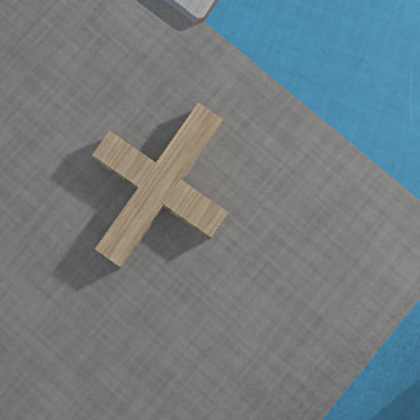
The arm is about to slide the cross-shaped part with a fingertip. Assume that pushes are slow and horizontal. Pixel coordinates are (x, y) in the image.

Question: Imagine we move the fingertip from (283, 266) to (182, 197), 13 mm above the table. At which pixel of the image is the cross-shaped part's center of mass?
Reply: (159, 185)

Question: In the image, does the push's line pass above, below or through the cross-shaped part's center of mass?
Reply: Through it

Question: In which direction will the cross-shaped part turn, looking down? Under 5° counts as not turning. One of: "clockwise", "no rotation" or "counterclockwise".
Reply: no rotation
